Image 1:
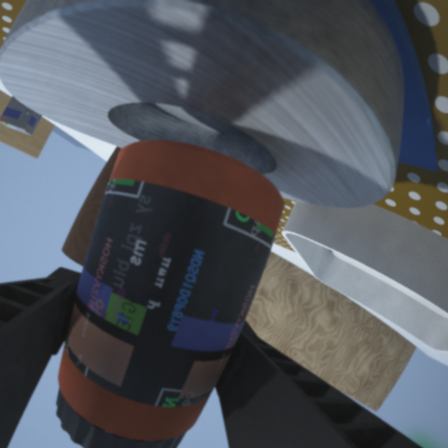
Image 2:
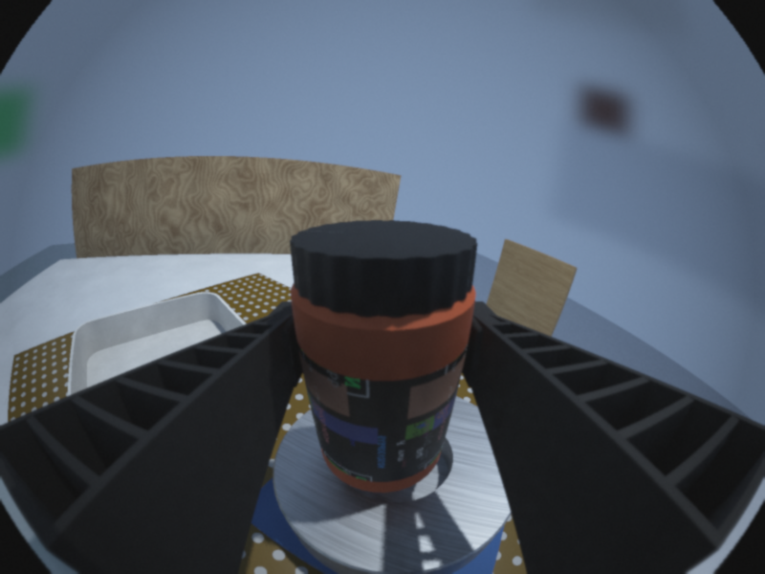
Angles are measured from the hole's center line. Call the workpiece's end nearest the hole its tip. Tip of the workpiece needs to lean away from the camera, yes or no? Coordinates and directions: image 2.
No
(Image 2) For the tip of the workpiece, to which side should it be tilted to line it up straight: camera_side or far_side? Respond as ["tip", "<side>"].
["tip", "camera_side"]
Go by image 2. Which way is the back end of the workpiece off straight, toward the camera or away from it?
Toward the camera, by 6°.
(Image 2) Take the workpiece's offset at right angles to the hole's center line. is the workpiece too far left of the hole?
yes
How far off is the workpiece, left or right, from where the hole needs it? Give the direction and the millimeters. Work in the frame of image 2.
6 mm left
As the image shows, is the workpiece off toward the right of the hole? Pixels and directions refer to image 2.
No
